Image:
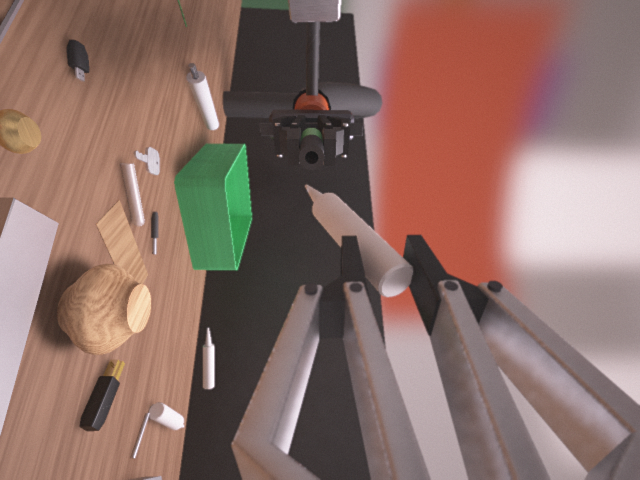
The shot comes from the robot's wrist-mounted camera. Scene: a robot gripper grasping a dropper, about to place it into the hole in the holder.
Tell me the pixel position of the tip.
(306, 186)
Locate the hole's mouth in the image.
(311, 157)
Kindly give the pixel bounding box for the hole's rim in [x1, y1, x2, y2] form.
[305, 151, 318, 164]
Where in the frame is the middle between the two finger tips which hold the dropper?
(379, 251)
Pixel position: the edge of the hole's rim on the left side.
(305, 157)
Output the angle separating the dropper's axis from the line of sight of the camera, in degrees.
32.2°
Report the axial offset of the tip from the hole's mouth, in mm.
56.9 mm
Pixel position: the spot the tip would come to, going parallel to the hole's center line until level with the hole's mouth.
(307, 157)
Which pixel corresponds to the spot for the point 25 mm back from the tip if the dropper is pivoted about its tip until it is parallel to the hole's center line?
(305, 203)
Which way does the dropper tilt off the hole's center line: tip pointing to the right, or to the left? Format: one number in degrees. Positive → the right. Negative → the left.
-22.6
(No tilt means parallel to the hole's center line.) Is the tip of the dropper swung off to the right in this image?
No.
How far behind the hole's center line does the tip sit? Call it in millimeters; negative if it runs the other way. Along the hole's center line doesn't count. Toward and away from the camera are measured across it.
0.0
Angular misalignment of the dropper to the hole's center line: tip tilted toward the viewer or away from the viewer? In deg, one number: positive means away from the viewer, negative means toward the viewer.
-1.0
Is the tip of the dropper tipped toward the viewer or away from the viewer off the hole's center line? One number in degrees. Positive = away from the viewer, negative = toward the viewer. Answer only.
-1.0
